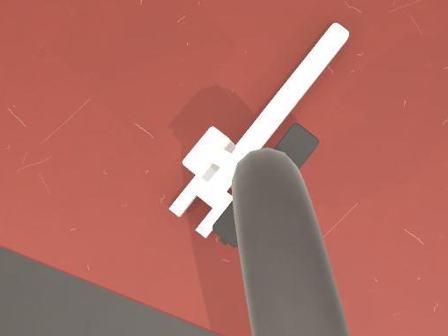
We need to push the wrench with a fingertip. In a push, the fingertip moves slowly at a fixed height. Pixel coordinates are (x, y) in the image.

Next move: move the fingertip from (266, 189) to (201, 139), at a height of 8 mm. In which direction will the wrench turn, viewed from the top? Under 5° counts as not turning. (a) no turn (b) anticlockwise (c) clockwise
c

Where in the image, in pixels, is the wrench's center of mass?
(259, 133)
